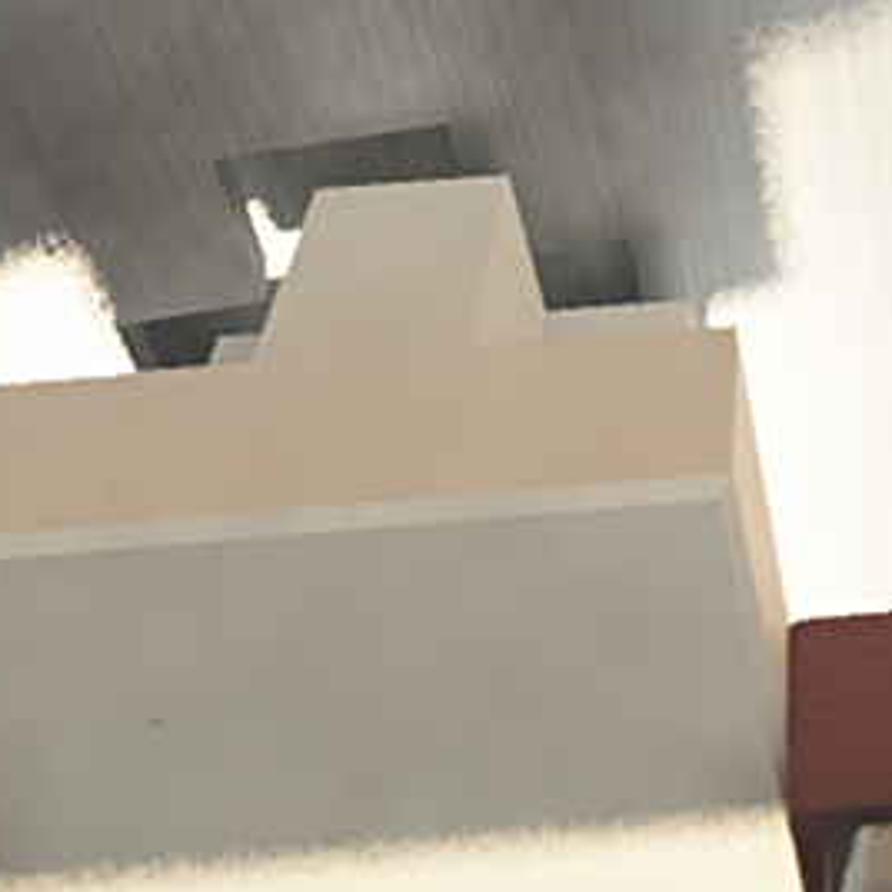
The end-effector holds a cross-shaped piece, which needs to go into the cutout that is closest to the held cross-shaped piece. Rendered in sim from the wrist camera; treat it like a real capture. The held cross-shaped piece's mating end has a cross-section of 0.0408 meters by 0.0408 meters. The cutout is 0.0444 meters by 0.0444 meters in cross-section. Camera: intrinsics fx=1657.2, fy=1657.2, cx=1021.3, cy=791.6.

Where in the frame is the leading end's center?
[481, 385]
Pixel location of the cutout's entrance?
[411, 375]
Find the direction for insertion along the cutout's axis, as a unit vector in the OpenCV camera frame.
[-0.28, -0.68, 0.67]
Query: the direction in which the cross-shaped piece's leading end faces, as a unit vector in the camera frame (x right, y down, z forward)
[-0.10, -0.74, 0.67]
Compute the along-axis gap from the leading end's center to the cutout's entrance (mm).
4.1 mm
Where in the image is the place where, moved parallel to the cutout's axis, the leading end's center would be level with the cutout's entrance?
[479, 363]
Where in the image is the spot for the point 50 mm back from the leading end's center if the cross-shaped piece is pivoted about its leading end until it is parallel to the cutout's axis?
[526, 750]
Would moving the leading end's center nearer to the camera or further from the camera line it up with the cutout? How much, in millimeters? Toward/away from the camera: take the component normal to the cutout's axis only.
Further, 1.2 mm
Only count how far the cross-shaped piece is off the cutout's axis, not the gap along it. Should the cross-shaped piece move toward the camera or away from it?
away
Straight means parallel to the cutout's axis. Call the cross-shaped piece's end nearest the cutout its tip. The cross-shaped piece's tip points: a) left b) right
b
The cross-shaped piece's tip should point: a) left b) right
a
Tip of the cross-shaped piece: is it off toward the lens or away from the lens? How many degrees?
Toward the lens, 4°
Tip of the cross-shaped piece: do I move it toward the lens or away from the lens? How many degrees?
Away from the lens, 4°
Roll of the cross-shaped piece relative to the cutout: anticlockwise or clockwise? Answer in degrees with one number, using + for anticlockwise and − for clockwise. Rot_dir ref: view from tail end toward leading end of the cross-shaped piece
0
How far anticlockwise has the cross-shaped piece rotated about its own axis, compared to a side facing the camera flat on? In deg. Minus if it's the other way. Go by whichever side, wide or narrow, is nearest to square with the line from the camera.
24
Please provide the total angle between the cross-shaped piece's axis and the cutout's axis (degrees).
11 deg
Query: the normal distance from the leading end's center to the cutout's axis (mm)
6.2 mm
